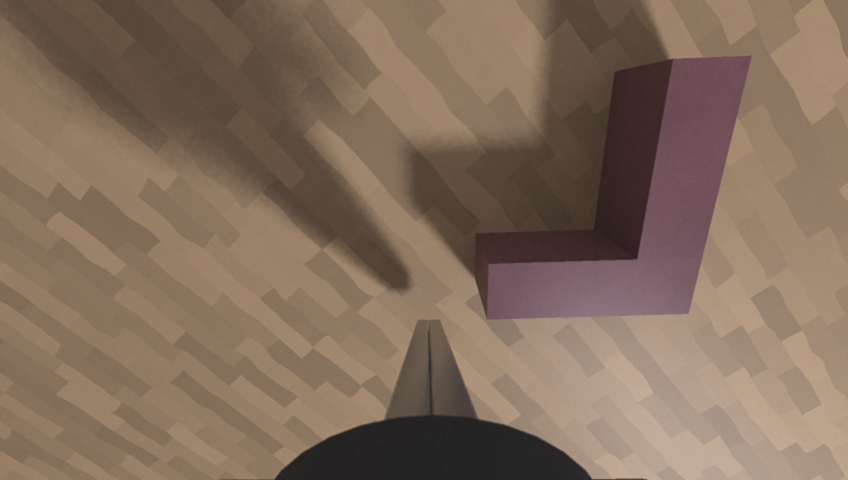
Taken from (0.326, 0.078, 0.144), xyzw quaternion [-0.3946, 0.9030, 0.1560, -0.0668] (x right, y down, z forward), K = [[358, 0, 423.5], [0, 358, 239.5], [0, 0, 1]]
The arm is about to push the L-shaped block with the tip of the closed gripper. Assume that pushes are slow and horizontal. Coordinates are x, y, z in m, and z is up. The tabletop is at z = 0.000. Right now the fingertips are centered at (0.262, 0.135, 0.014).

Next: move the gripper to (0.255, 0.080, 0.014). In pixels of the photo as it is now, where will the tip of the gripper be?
(542, 256)

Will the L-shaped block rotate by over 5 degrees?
No

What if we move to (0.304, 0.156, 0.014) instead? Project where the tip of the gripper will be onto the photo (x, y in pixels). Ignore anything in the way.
(320, 292)

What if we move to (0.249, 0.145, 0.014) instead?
(430, 359)

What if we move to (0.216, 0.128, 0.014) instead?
(508, 382)

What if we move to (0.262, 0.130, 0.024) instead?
(437, 336)

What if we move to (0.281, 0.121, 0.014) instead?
(422, 276)

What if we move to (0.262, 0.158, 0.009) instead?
(391, 352)
